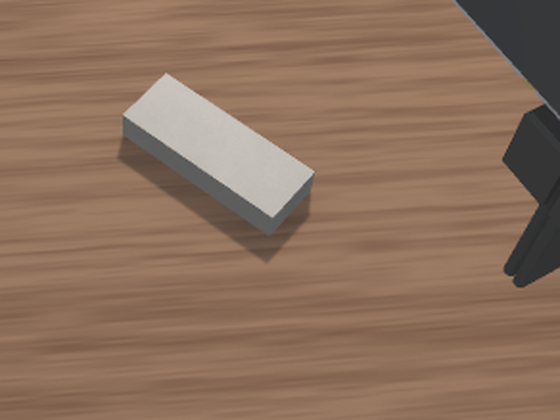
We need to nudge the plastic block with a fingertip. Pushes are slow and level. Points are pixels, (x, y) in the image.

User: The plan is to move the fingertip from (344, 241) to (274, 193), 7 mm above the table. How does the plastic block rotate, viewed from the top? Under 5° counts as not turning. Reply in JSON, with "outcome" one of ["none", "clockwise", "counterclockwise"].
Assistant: {"outcome": "none"}
